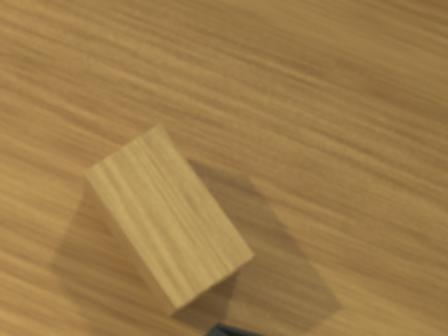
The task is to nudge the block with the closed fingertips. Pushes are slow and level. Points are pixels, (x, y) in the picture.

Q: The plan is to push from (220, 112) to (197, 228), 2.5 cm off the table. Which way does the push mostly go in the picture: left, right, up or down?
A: down

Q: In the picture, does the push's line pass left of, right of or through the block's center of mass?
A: Right of it

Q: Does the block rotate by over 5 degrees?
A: Yes
